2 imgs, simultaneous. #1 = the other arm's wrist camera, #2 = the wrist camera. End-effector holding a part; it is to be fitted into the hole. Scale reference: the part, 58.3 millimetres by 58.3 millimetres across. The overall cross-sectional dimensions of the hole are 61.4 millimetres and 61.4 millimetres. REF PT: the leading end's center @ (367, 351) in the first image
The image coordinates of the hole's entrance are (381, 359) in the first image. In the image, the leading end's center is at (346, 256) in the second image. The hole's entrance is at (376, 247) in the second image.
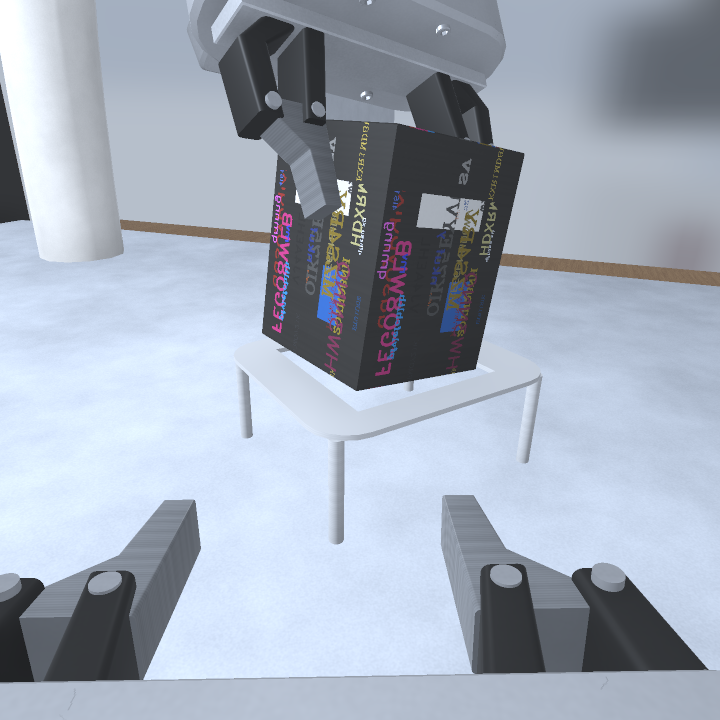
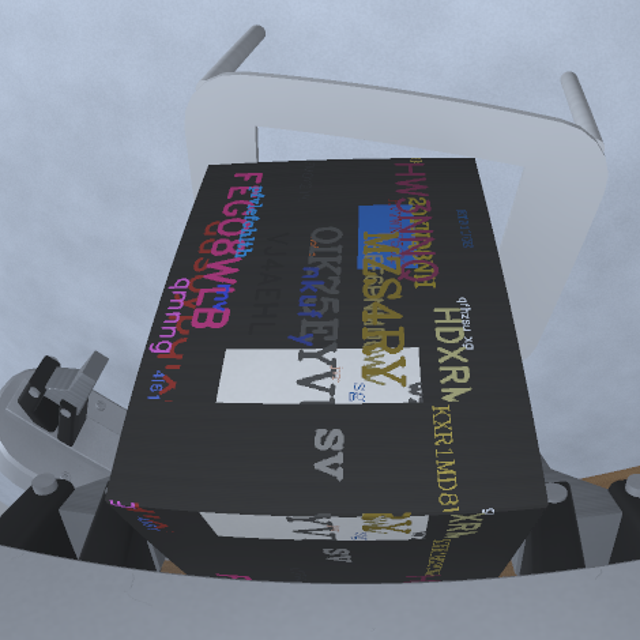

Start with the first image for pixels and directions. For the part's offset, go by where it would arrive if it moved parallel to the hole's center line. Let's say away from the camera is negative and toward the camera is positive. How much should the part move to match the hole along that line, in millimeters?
-4 mm

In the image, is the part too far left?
Yes

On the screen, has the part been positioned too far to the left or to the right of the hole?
It has been positioned too far to the left.

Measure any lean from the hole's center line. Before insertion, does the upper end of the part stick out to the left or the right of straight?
right

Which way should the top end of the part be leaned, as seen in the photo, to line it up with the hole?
Left

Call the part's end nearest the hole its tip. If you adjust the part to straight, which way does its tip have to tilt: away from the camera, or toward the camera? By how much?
Away from the camera, 4 degrees

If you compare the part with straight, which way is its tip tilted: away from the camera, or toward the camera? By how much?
Toward the camera, 4 degrees

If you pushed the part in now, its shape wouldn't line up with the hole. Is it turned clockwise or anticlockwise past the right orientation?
It's turned anticlockwise past it.

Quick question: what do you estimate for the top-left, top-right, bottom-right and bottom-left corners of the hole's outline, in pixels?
(276, 349), (397, 324), (495, 371), (357, 411)

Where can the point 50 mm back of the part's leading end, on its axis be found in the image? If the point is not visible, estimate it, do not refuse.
(388, 217)

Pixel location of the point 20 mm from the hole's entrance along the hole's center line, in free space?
(383, 310)

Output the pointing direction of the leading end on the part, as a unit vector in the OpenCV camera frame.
[-0.14, 0.93, 0.33]

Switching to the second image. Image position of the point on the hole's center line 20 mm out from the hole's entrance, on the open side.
(364, 303)

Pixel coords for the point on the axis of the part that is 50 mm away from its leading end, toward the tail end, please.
(339, 436)

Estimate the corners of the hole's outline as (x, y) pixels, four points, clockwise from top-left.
(255, 126), (525, 167), (470, 341), (265, 308)

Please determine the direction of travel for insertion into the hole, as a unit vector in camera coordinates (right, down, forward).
[0.13, -0.70, 0.70]

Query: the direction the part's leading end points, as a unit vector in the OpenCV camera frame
[-0.01, -0.72, 0.69]

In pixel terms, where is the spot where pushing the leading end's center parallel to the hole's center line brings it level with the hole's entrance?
(349, 243)

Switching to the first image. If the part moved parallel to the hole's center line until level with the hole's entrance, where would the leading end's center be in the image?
(367, 363)

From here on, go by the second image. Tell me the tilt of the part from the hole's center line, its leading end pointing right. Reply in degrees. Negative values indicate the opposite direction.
-8
